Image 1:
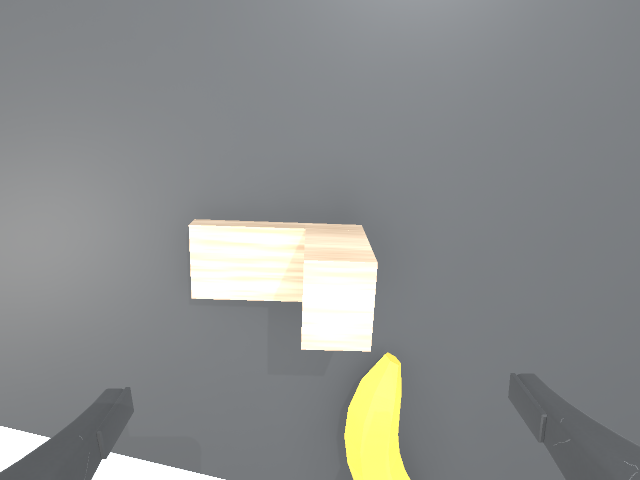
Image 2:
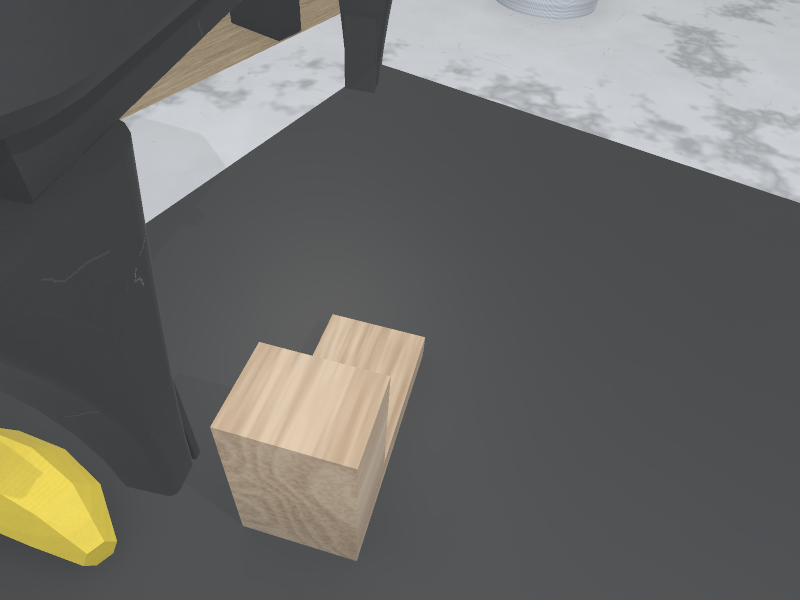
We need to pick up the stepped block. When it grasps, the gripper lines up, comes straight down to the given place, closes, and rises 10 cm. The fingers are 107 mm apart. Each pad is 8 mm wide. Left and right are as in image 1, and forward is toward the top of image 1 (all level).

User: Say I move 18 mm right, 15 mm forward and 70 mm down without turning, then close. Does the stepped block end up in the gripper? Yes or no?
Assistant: Yes

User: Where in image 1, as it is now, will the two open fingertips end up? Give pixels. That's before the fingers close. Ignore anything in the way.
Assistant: (233, 266) and (487, 258)

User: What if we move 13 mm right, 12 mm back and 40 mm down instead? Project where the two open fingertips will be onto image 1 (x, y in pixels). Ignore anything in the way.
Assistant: (210, 361) and (494, 351)

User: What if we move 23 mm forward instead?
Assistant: (123, 325) and (518, 311)

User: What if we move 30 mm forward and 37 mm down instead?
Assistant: (163, 256) and (474, 245)

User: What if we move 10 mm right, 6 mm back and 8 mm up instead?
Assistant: (162, 435) and (556, 421)

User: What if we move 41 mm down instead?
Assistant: (174, 331) and (463, 321)

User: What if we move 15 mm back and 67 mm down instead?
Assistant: (194, 335) and (441, 326)
